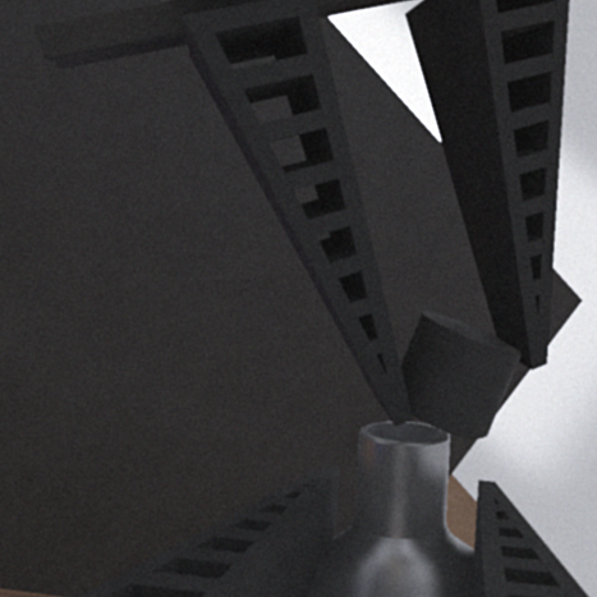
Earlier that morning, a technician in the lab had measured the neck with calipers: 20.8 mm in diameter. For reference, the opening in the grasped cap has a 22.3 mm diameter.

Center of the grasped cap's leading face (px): (438, 412)
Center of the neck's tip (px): (404, 431)
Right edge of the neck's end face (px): (448, 434)
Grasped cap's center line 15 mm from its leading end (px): (462, 353)
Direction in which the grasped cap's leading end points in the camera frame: [-0.37, 0.93, 0.01]
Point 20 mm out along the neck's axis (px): (409, 344)
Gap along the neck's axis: 4.2 mm
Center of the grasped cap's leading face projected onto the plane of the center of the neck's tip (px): (437, 430)

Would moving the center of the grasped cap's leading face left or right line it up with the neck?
Left

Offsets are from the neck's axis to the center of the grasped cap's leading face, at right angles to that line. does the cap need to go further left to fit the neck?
yes

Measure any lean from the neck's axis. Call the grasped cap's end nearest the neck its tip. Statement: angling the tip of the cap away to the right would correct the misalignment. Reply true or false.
true

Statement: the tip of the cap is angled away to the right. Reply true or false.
false

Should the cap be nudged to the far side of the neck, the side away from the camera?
No

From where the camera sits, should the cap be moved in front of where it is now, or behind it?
in front

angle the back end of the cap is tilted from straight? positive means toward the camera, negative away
+4°

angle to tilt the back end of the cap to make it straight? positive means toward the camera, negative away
-4°
